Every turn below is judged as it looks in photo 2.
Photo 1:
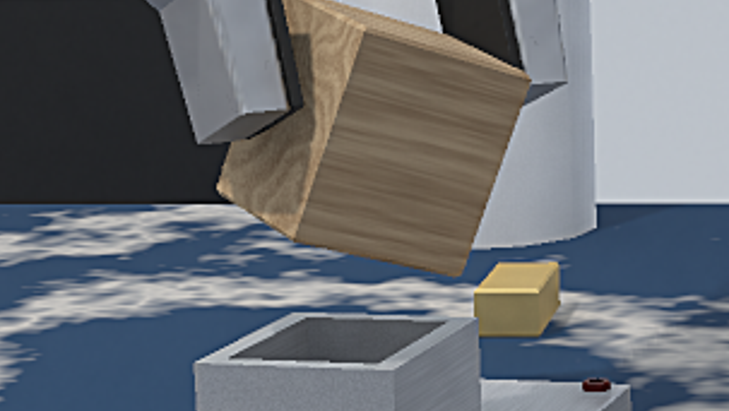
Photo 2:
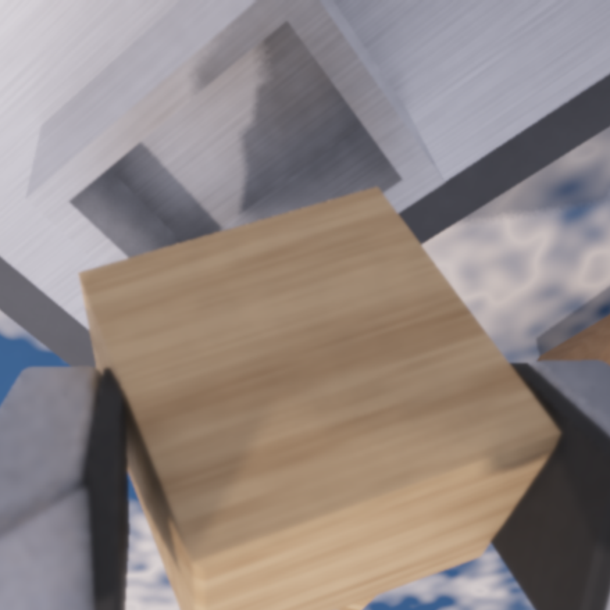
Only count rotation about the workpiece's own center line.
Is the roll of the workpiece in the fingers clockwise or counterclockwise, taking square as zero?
Counterclockwise
